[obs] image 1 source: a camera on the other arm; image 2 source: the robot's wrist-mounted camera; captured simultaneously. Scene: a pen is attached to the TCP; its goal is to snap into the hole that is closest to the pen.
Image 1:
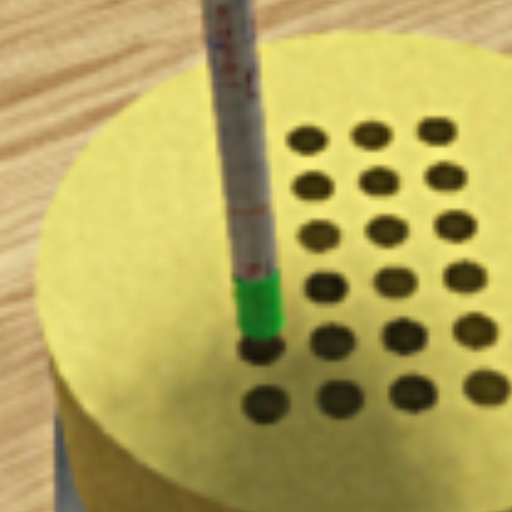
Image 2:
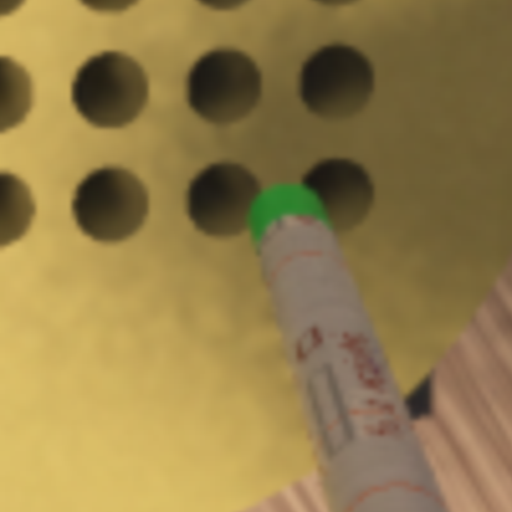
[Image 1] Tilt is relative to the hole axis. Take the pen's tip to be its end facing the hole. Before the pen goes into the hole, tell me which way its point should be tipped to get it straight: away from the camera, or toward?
Away
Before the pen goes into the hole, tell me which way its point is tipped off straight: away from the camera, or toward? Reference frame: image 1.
Toward
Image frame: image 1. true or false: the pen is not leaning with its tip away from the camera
true
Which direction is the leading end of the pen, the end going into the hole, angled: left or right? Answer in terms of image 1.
right
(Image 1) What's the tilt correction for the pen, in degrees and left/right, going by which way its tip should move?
3° left
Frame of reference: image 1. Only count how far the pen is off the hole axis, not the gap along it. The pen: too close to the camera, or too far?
Too close
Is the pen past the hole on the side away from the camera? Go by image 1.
No
